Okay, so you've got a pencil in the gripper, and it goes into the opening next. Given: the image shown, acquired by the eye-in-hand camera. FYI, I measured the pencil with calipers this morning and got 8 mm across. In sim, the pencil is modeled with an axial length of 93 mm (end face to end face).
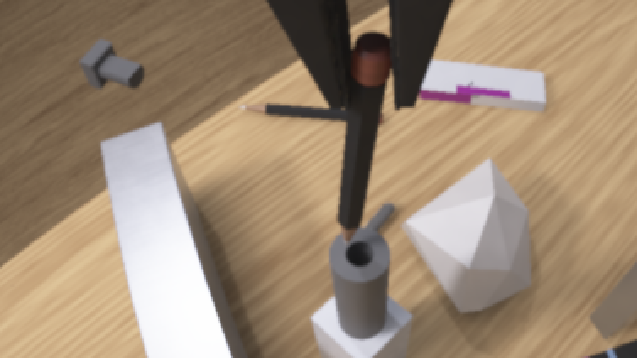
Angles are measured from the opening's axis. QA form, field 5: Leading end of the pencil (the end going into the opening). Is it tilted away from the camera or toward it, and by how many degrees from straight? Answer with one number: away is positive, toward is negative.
3.4°

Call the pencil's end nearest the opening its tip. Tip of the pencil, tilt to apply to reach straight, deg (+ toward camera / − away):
3.4°

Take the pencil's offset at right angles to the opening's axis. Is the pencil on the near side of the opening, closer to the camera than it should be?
No

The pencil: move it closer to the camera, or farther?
Closer

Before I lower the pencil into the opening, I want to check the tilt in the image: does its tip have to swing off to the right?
Yes

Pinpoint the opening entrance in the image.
(359, 254)

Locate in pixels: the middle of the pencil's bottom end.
(346, 244)

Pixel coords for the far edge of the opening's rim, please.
(359, 241)

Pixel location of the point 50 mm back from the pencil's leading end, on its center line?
(357, 162)

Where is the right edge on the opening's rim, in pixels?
(374, 253)

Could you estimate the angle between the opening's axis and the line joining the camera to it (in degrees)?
26.3 deg

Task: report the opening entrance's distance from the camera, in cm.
19.4 cm

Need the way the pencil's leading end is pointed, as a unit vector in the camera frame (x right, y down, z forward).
[-0.17, 0.55, 0.81]

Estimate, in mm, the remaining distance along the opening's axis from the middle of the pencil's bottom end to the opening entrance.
1.5 mm

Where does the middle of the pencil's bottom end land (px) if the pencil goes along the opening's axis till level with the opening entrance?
(346, 246)

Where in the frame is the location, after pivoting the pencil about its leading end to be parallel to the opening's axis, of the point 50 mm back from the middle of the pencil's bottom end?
(341, 153)

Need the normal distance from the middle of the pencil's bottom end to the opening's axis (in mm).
5.0 mm
